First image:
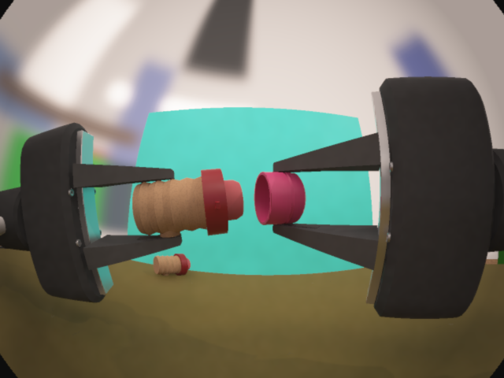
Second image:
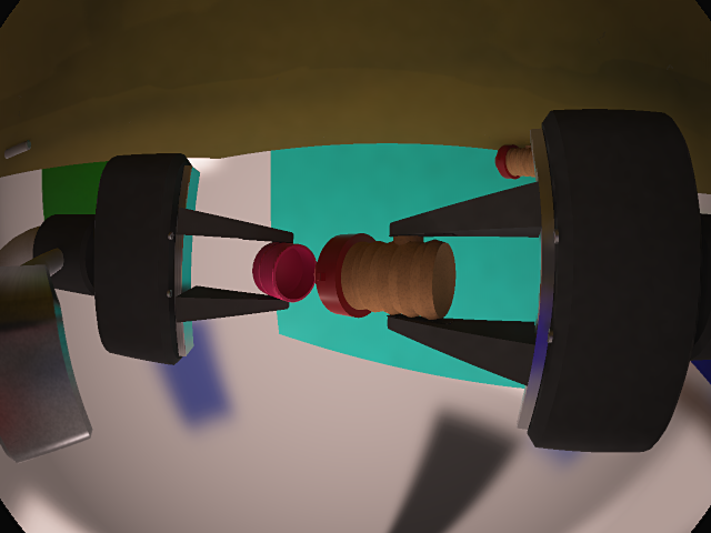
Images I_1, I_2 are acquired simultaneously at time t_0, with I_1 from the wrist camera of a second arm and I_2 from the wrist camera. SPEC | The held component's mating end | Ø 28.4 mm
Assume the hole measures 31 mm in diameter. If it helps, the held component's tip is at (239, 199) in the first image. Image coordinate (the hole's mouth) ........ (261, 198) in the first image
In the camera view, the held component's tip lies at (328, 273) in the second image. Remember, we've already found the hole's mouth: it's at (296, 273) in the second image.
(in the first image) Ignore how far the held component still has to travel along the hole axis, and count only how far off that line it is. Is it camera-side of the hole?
No.
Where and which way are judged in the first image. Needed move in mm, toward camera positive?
15.6 mm
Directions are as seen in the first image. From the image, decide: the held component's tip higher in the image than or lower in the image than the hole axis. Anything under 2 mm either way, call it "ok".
ok
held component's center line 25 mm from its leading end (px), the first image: (204, 202)
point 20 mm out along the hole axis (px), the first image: (230, 199)
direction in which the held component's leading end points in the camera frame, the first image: [0.96, -0.09, 0.28]
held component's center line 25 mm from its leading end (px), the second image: (362, 275)
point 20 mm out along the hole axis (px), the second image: (320, 278)
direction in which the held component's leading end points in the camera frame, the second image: [-0.80, -0.02, 0.60]
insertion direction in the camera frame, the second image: [-0.79, -0.11, 0.60]
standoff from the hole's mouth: 11.1 mm
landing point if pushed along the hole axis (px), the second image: (315, 271)
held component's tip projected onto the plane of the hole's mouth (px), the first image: (254, 198)
